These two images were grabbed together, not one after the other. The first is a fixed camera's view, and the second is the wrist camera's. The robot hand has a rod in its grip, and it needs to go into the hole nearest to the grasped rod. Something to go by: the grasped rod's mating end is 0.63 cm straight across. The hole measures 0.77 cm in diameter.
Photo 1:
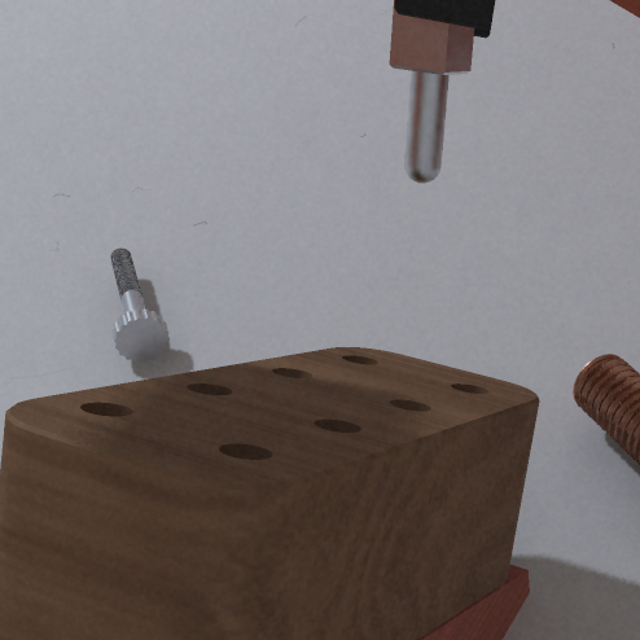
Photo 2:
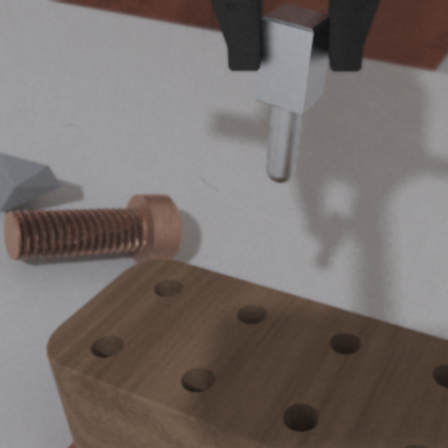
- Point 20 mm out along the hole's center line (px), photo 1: [428, 296]
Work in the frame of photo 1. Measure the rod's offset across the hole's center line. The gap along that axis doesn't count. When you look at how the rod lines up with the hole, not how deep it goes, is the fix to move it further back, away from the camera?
Yes
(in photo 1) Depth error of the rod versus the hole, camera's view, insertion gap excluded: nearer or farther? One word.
nearer
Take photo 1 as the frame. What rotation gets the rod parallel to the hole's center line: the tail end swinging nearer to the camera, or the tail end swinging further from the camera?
Further
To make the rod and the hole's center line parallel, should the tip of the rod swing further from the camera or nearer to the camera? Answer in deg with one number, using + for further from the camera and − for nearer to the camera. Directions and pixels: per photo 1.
-6
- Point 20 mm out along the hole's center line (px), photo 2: [249, 248]
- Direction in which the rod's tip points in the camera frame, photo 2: [-0.11, 0.77, 0.63]
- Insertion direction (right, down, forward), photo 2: [0.00, 0.81, 0.58]
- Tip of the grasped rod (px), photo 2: [279, 180]
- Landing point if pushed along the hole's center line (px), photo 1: [385, 411]
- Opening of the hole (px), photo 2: [252, 314]
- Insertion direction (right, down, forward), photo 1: [-0.17, 0.96, 0.20]
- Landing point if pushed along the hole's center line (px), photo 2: [281, 324]
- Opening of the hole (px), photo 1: [410, 405]
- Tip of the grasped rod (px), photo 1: [421, 182]
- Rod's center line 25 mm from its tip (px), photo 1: [433, 28]
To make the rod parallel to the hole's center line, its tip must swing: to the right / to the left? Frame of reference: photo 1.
Left
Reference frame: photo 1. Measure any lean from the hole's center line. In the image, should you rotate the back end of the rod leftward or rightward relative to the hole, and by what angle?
Rightward, 4°
